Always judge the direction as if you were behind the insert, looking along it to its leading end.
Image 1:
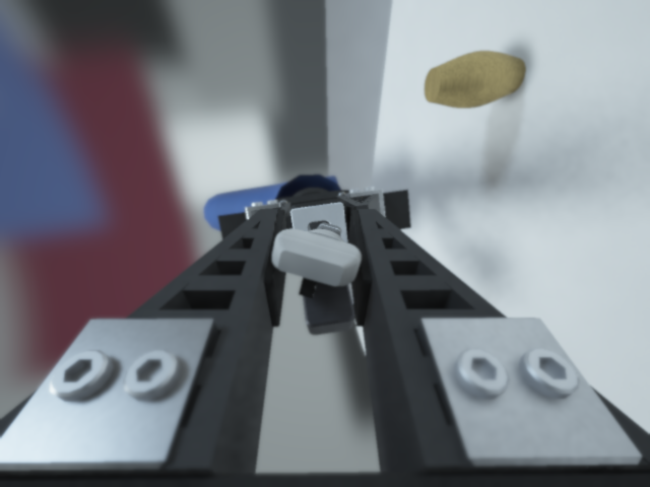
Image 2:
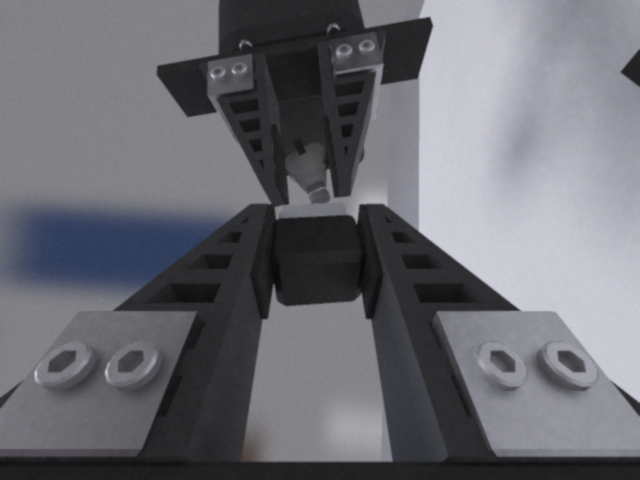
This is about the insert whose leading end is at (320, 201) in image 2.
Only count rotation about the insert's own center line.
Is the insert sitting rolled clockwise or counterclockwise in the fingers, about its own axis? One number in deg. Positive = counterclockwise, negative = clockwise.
-14
